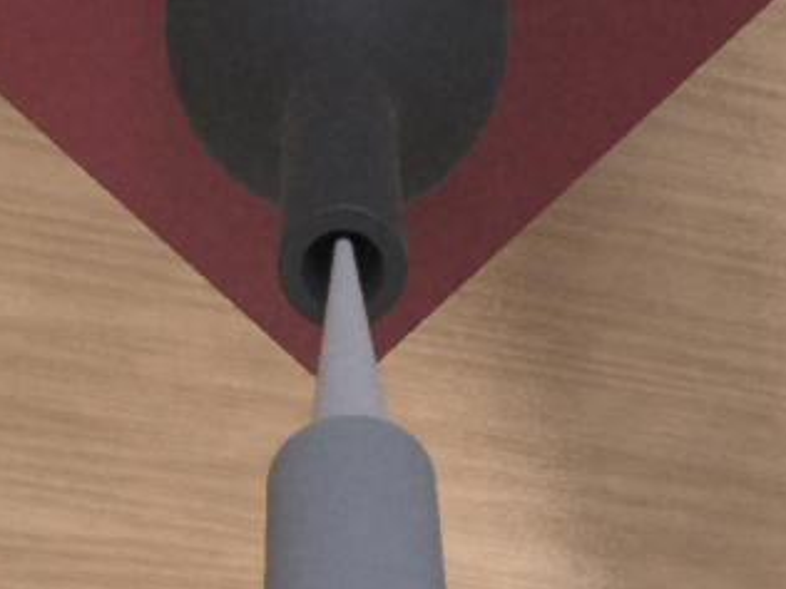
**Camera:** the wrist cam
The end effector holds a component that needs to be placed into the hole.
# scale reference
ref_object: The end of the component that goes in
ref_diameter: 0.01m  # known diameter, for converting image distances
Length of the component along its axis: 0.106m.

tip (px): (343, 247)
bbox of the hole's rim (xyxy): [301, 229, 384, 310]
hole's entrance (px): (342, 270)
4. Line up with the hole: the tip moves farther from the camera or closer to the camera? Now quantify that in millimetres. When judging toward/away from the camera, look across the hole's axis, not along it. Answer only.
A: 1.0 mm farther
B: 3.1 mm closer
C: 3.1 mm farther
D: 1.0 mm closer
C
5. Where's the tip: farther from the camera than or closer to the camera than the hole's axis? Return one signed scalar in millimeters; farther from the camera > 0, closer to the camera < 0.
-3.1
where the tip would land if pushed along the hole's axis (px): (343, 246)
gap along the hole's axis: 0.2 mm
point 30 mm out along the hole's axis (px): (345, 393)
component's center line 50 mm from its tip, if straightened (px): (349, 468)
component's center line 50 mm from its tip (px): (351, 492)
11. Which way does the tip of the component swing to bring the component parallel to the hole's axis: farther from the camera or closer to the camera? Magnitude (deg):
farther, 3°
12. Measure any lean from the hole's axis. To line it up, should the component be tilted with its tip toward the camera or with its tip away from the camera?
Tilt it 3° with its tip away from the camera.
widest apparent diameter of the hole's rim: 84 px
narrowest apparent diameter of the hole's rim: 81 px
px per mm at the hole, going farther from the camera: 7.7
